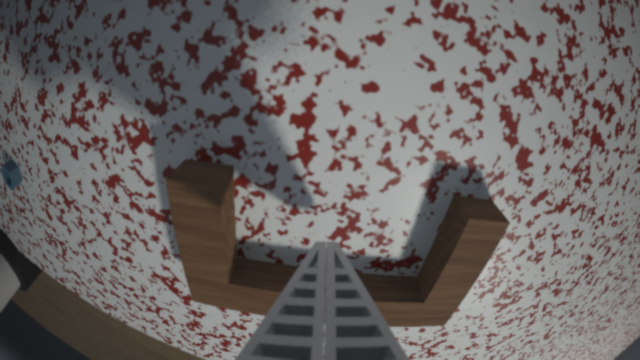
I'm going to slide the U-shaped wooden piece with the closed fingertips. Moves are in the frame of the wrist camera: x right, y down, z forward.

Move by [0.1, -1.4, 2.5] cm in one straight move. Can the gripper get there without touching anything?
No.

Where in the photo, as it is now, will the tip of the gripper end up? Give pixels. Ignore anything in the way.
[327, 208]

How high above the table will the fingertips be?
-1.5 cm
